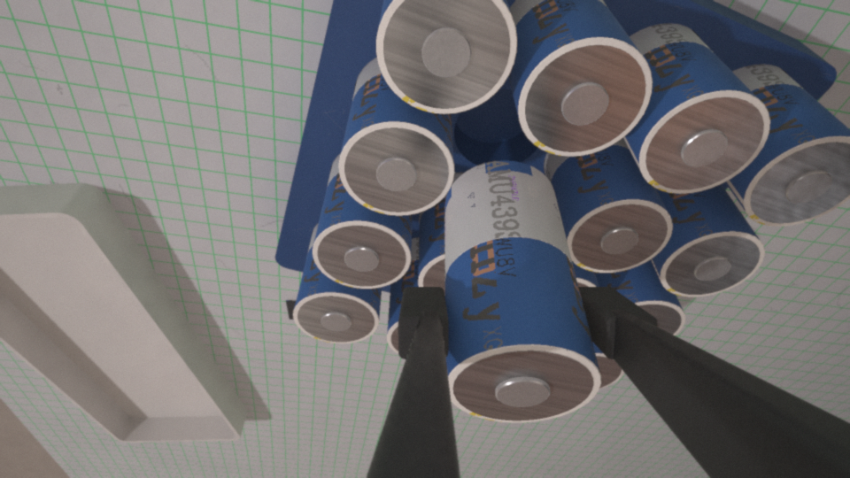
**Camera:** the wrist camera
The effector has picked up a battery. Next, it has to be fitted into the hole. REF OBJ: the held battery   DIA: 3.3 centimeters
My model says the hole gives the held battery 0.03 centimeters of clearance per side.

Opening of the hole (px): (499, 131)
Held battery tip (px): (499, 204)
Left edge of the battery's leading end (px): (446, 213)
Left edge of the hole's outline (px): (455, 140)
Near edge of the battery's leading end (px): (491, 161)
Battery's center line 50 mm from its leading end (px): (516, 345)
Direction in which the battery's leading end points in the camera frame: [0.03, -0.70, 0.71]
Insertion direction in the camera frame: [0.00, -0.70, 0.71]
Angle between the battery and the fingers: 35.2°
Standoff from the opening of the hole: 42.2 mm
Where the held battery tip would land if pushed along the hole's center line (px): (487, 129)
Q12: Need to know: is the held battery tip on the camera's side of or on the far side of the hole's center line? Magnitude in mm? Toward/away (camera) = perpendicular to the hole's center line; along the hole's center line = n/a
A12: Camera's side, 1.9 mm
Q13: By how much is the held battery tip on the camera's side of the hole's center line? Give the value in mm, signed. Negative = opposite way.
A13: 1.9
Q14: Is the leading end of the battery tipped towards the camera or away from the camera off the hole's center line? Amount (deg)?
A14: Away, 0.4°
